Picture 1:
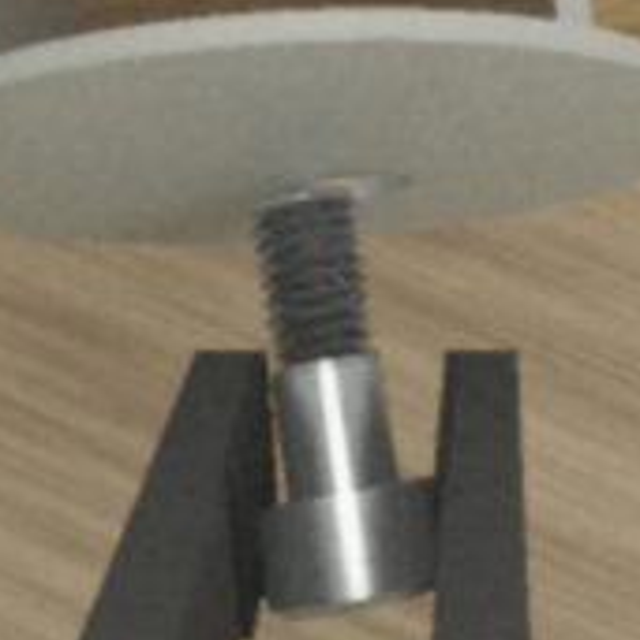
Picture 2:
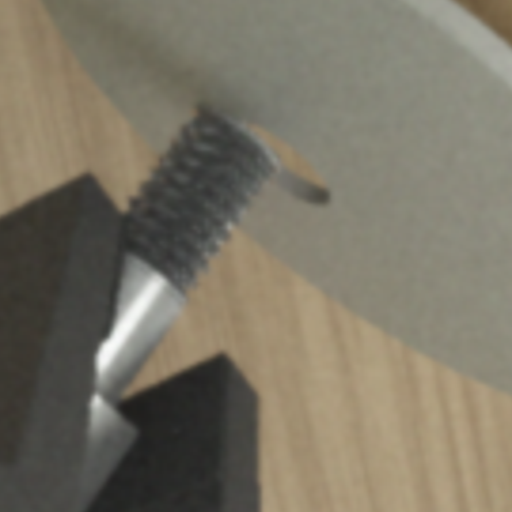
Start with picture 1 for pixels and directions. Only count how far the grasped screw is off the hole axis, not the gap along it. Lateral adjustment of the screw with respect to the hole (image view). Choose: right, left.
Right

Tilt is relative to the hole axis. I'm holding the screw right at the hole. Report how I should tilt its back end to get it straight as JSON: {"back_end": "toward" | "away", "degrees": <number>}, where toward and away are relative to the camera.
{"back_end": "toward", "degrees": 4}

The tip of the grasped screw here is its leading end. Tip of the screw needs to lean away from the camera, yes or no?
Yes

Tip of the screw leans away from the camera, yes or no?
No

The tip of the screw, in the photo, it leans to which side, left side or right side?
left

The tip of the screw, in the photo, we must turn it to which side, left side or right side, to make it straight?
right

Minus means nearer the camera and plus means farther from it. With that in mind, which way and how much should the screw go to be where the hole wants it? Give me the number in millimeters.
-1.7 mm

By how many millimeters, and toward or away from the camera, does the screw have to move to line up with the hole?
1.7 mm toward the camera.

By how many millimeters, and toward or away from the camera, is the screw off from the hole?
1.7 mm away from the camera.
